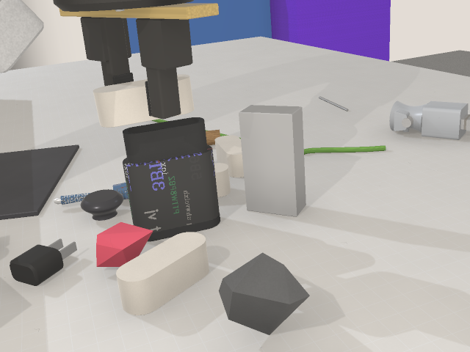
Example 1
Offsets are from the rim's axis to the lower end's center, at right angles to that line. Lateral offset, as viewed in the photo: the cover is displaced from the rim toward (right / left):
Left
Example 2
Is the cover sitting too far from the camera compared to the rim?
No
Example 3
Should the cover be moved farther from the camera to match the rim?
Yes
